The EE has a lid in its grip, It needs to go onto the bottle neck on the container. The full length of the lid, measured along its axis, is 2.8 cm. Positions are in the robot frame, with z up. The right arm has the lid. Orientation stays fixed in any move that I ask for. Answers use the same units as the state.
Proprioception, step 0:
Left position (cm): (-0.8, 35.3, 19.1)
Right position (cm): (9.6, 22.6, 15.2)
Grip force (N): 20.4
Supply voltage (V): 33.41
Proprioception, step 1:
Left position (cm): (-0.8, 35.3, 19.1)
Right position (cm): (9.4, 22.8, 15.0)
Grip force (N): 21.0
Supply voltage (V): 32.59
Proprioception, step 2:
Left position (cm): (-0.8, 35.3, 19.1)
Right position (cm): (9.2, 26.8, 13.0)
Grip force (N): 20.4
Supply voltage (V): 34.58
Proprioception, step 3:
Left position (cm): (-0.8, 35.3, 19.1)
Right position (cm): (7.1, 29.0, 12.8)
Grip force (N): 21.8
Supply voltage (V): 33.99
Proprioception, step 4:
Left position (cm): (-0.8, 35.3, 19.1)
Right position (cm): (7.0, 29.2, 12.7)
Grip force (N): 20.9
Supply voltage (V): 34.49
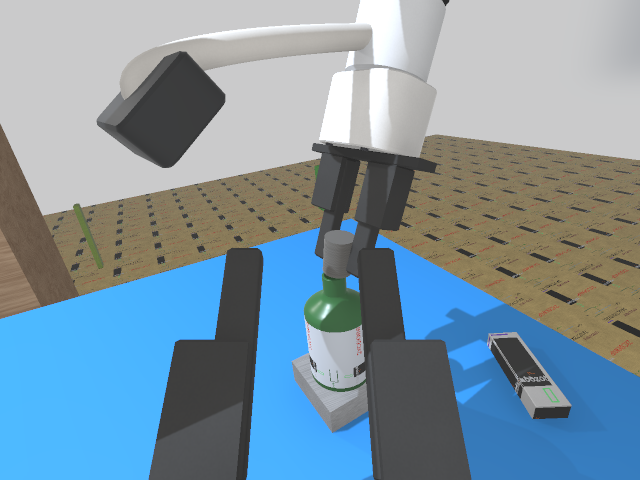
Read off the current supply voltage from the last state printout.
34.49 V
